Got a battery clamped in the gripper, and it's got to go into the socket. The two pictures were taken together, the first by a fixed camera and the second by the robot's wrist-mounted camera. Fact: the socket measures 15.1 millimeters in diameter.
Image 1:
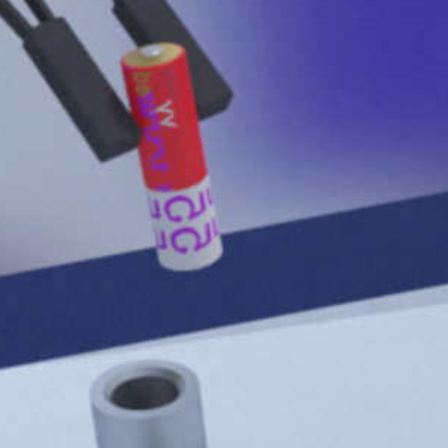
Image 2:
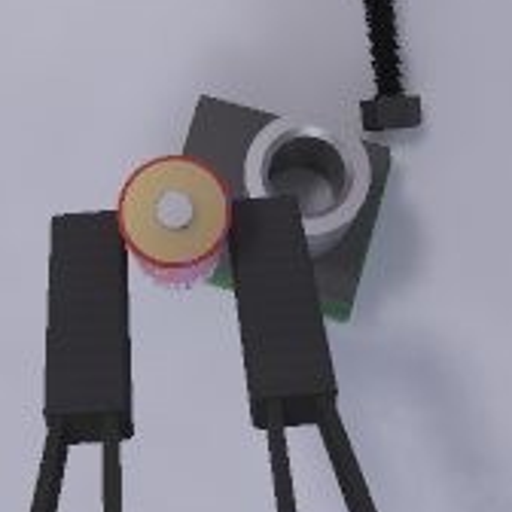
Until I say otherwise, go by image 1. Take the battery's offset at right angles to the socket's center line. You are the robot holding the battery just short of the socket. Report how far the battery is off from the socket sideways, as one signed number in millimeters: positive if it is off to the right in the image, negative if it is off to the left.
+13.9 mm

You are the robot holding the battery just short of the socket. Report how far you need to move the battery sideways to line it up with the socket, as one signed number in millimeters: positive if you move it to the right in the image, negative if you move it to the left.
-13.9 mm

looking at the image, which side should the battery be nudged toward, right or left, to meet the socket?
left

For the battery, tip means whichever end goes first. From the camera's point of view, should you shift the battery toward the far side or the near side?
The near side

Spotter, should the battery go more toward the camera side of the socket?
Yes

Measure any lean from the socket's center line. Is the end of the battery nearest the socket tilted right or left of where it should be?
right

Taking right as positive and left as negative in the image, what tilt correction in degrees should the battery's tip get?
-3.8°
